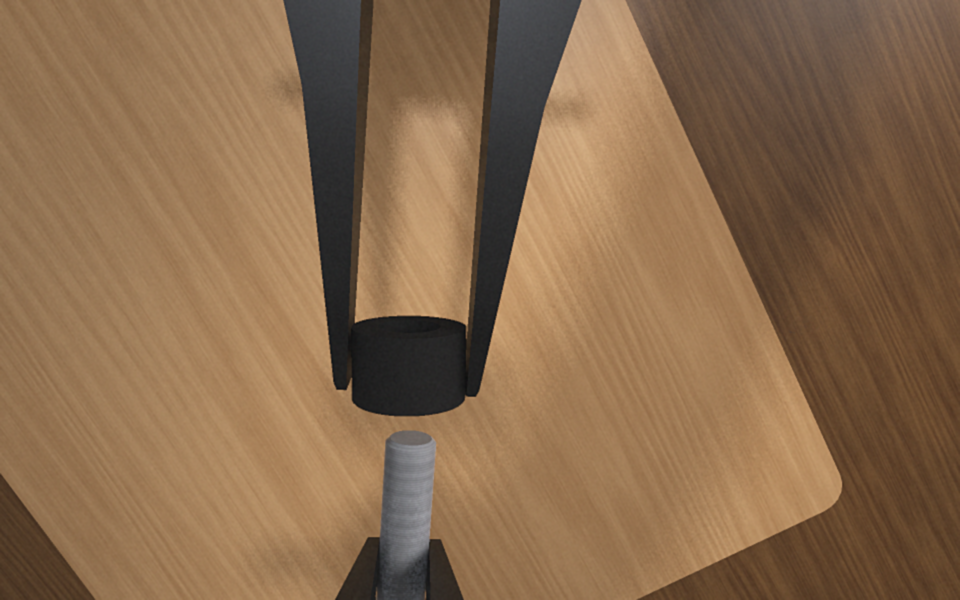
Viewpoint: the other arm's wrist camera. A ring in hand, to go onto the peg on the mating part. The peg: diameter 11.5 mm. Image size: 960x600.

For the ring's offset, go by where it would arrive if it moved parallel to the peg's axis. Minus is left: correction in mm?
1.1 mm
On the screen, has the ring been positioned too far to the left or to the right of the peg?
It has been positioned too far to the left.
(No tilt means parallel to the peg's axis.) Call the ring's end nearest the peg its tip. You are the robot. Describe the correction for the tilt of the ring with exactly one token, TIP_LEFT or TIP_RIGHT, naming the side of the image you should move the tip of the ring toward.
TIP_LEFT
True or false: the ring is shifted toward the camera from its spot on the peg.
False
